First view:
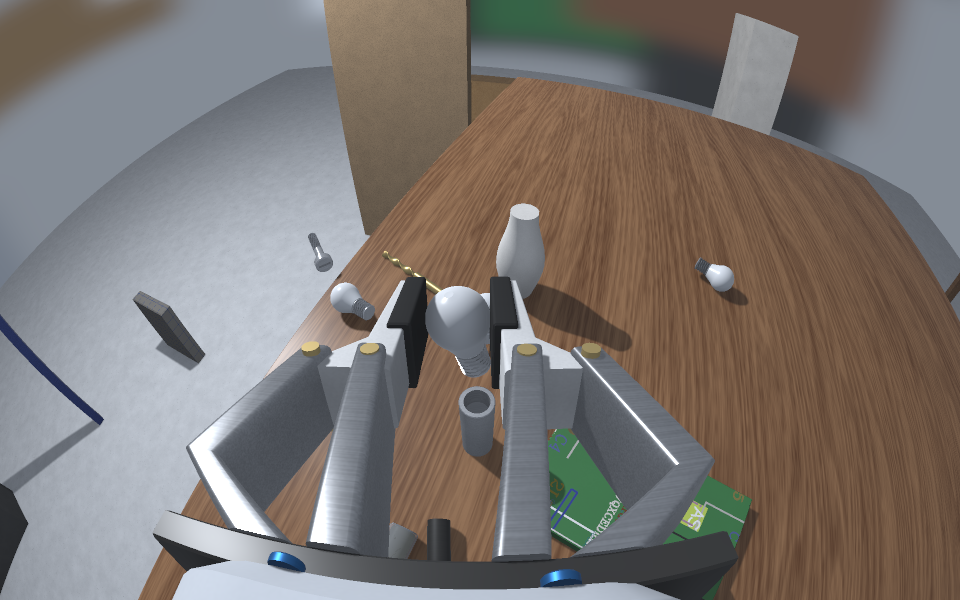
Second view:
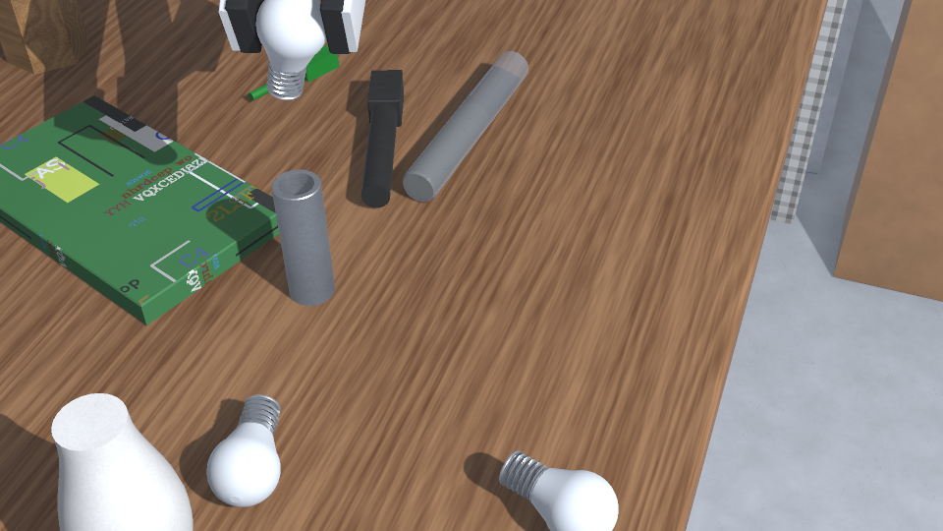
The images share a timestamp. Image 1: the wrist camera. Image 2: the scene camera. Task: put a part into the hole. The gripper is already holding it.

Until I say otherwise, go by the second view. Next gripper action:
Swing the part's top 11.8 deg left and 8.9 deg to the far side, pivoting on its bottom. Shift the part 0.9 mm left and 3.8 mm to the near side. Then guide it straight in.
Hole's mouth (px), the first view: [477, 401]
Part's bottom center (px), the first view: [476, 365]
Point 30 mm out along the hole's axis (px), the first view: [476, 365]
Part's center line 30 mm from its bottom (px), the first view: [454, 309]
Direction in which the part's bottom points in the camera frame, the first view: [0.24, 0.73, 0.64]
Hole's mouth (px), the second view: [296, 183]
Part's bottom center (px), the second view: [284, 89]
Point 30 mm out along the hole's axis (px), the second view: [285, 111]
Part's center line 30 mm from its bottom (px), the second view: [294, 13]
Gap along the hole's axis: 35.9 mm
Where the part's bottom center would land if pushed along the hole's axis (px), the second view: [297, 177]
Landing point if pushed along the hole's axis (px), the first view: [477, 408]
